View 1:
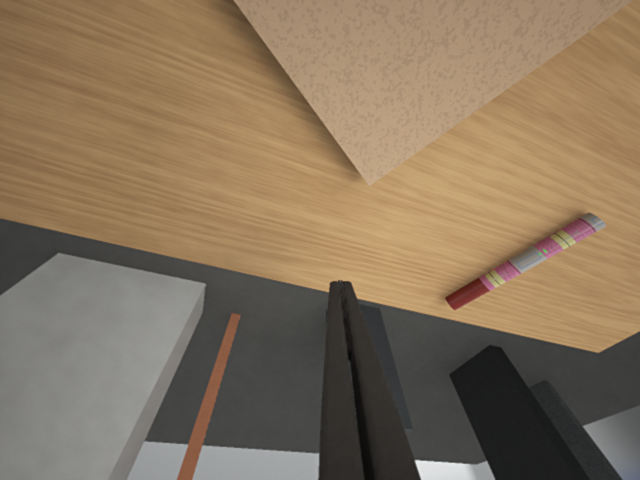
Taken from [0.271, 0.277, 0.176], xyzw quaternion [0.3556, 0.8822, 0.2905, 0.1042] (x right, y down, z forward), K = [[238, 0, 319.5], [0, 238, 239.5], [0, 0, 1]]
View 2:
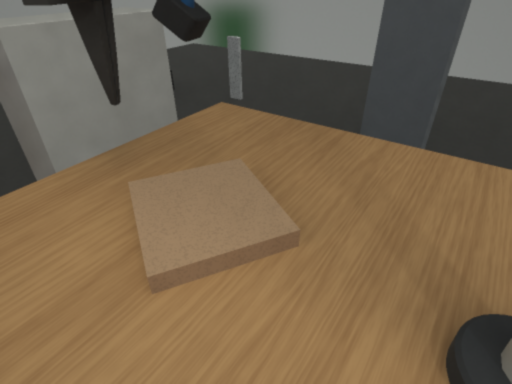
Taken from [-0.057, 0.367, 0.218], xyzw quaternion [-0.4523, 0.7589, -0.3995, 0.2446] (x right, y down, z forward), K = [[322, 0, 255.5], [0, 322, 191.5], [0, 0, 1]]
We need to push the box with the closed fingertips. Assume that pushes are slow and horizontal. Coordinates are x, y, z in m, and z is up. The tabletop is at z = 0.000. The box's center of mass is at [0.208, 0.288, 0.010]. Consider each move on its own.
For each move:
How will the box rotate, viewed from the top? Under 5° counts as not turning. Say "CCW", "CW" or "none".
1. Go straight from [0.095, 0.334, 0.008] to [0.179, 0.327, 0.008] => CW
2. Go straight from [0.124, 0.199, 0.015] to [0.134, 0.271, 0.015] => CW
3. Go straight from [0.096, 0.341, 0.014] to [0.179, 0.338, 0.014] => CW
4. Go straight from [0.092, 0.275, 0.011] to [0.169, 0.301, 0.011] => CW
